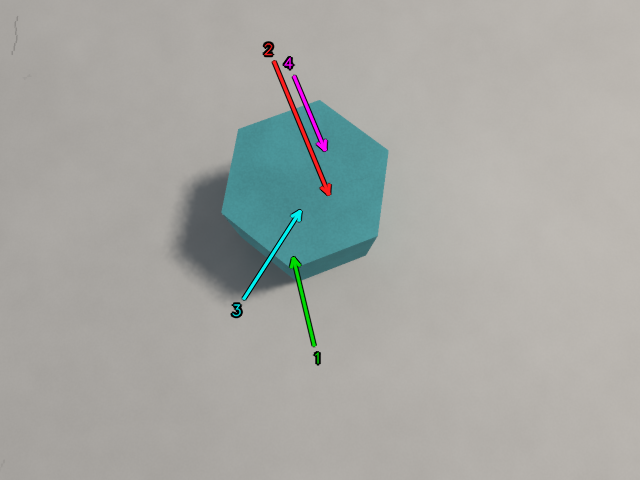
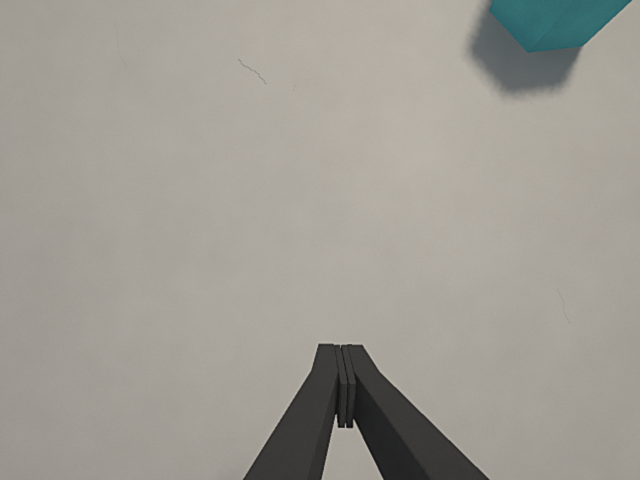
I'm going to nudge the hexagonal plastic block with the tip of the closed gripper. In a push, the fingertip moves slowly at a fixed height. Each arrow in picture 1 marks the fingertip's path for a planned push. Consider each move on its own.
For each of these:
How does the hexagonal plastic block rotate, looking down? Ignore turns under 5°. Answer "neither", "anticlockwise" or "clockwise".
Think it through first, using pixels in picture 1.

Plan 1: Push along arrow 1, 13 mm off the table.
Center of mass: (307, 197)
Path: (314, 345) to (293, 258)
Looking along the push, its line passes 11 mm left of the center of mass.
Pushing on the left turns it clockwise.
Answer: clockwise

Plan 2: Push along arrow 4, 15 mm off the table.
Center of mass: (307, 197)
Path: (294, 76) to (324, 149)
Looking along the push, its line passes 15 mm left of the center of mass.
Pushing on the left turns it clockwise.
Answer: clockwise
